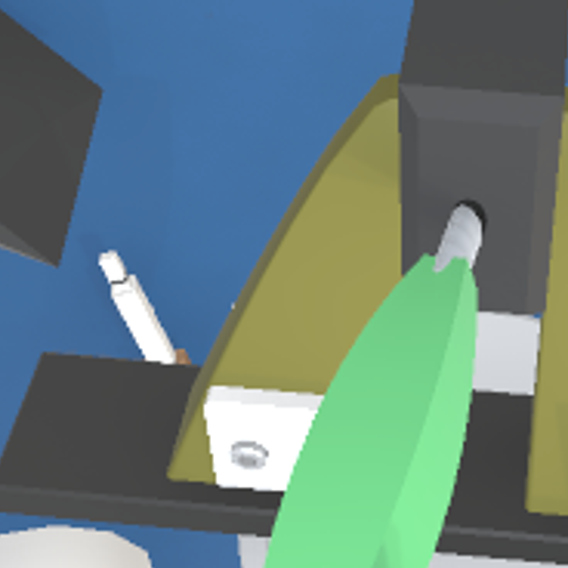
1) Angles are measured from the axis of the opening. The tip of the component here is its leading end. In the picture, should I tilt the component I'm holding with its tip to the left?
Yes
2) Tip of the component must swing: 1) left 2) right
1
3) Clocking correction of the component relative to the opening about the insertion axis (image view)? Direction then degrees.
CW 14 deg
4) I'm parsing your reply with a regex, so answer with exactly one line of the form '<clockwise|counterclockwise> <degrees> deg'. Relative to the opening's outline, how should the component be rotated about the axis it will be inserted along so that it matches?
clockwise 14 deg
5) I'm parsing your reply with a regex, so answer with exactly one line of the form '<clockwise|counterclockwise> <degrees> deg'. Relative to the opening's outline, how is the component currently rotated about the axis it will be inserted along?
counterclockwise 14 deg
